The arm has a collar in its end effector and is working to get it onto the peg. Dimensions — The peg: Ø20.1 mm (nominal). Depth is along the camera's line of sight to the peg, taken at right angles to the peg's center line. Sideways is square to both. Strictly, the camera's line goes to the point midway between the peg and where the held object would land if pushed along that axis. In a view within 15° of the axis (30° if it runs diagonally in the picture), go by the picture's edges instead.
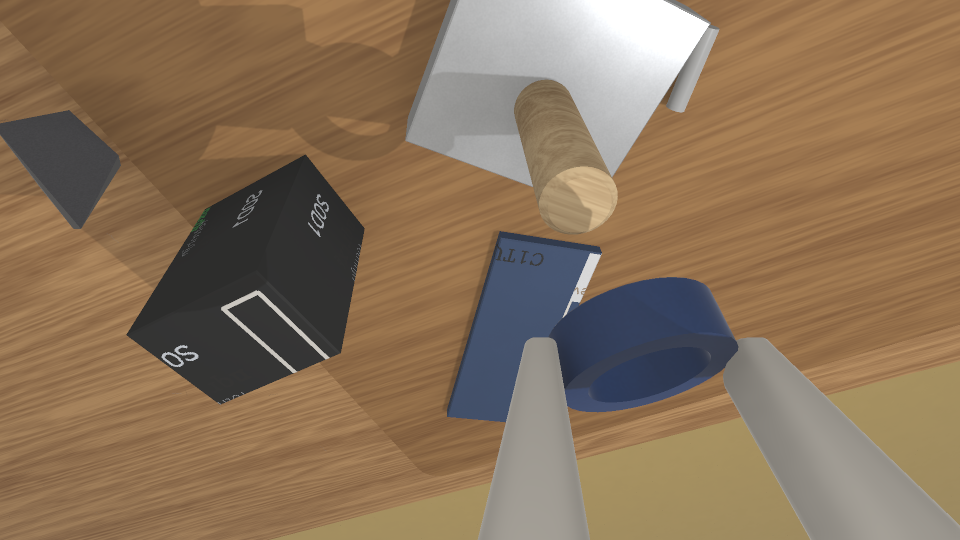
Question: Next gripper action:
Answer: Tilt the collar's tail end 19 degrees toward the viewer, pivoting on its leading end. Shift the collar 6.9 mm toward the viewer. Then guide it straight on.
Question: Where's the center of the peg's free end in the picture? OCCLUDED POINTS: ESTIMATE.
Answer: (579, 206)
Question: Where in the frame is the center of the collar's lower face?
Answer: (628, 324)
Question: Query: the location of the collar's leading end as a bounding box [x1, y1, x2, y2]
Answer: [547, 276, 710, 362]
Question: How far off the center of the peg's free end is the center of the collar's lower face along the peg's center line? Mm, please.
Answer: 36.5 mm
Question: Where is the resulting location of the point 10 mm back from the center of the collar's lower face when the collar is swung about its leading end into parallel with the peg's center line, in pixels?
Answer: (642, 360)
